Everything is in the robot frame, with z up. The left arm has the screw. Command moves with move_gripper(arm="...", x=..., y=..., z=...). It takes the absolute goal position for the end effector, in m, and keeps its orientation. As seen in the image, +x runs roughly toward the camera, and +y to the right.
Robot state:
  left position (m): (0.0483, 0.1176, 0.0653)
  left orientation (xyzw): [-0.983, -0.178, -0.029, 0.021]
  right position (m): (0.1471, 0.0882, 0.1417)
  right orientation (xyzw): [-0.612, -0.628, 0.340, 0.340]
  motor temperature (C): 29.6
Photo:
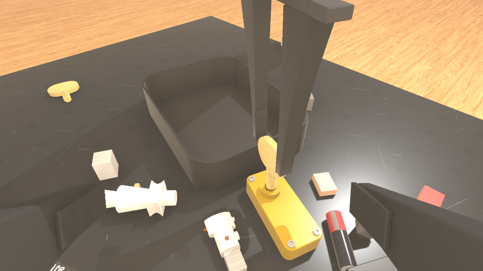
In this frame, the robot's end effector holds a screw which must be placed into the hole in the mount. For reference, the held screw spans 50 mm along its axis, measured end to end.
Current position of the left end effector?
(0.0483, 0.1176, 0.0653)
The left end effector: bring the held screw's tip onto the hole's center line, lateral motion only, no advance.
move_gripper(arm="left", x=0.0467, y=0.1171, z=0.0653)
